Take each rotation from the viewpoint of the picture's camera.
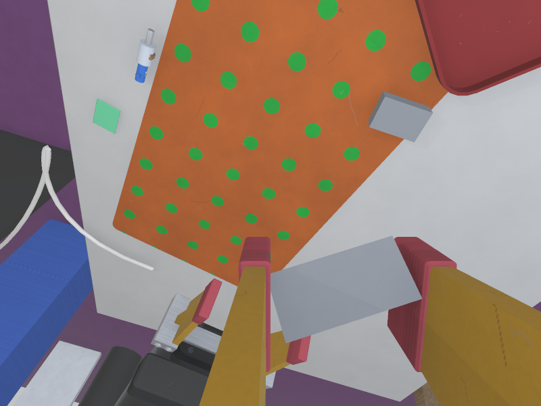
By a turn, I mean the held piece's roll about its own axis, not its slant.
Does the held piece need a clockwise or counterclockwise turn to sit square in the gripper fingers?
clockwise

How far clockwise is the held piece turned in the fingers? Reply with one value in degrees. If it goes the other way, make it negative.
-16.6
